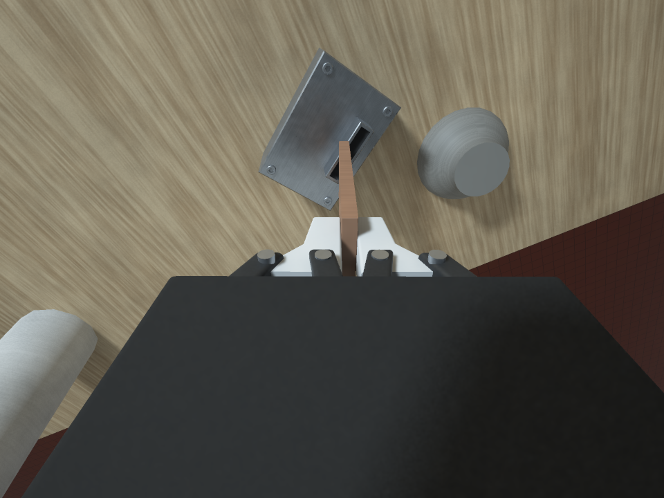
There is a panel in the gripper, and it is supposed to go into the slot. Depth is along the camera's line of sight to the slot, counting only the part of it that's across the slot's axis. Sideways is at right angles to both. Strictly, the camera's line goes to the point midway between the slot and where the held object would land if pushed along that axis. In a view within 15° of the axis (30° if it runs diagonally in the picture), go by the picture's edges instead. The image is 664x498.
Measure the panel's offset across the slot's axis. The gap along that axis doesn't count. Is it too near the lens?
No
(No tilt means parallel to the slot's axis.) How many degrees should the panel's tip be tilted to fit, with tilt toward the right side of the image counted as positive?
-6°
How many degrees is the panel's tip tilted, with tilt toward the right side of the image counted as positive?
6°
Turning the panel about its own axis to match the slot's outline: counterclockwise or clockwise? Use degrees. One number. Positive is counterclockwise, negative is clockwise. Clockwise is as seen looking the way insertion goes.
-33
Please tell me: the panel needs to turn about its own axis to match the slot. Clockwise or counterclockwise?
clockwise
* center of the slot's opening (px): [349, 154]
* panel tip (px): [343, 169]
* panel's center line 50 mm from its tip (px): [346, 212]
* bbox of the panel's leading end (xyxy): [338, 141, 348, 195]
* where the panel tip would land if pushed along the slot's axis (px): [342, 167]
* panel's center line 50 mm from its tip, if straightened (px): [359, 212]
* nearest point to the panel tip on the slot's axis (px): [349, 156]
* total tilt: 6°
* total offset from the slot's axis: 8 mm
